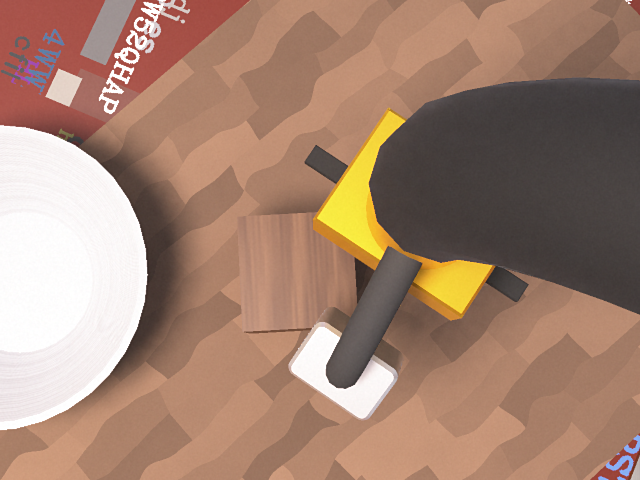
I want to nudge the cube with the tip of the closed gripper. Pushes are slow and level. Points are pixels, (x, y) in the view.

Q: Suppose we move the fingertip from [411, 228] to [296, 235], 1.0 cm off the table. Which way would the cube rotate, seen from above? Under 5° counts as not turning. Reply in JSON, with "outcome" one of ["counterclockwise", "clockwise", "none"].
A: {"outcome": "counterclockwise"}
